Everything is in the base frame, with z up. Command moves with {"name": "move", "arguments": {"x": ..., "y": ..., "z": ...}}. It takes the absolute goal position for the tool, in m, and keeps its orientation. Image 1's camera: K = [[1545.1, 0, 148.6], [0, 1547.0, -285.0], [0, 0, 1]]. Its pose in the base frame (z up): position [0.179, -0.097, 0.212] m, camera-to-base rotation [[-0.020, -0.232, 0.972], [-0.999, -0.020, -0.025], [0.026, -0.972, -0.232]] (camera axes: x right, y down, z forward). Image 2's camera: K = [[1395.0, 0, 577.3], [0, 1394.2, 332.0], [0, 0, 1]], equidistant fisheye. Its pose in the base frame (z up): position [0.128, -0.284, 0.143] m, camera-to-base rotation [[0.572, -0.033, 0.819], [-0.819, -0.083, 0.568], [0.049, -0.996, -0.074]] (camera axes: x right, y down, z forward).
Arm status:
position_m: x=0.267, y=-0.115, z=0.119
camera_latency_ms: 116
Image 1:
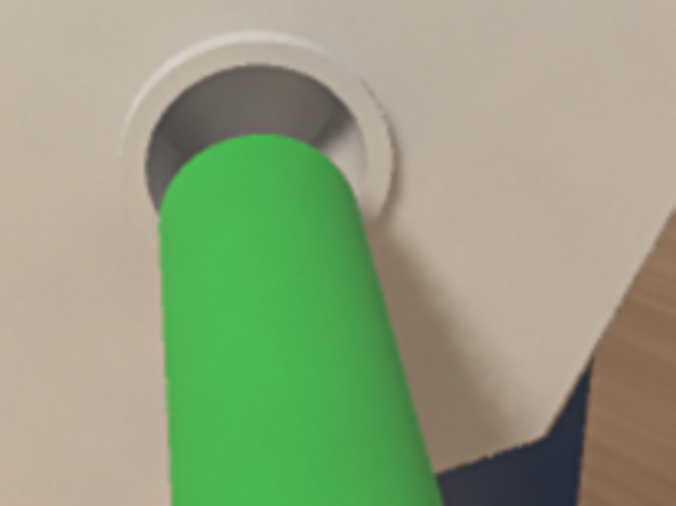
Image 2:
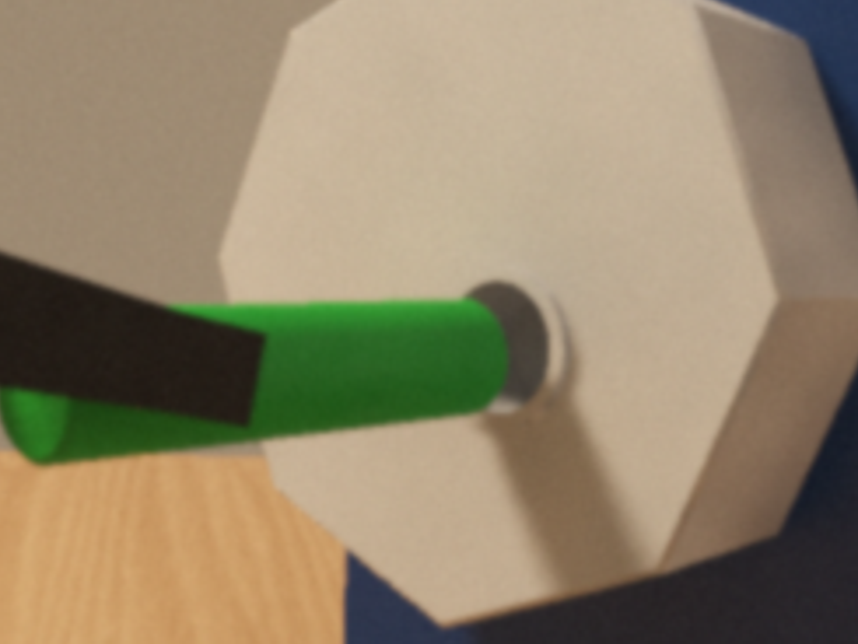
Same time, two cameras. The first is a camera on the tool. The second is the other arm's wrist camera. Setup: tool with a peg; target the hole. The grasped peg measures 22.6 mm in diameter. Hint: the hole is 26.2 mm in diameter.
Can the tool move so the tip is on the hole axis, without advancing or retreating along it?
{"name": "move", "arguments": {"x": 0.267, "y": -0.115, "z": 0.121}}

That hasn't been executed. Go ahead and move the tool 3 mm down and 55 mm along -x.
{"name": "move", "arguments": {"x": 0.212, "y": -0.115, "z": 0.116}}
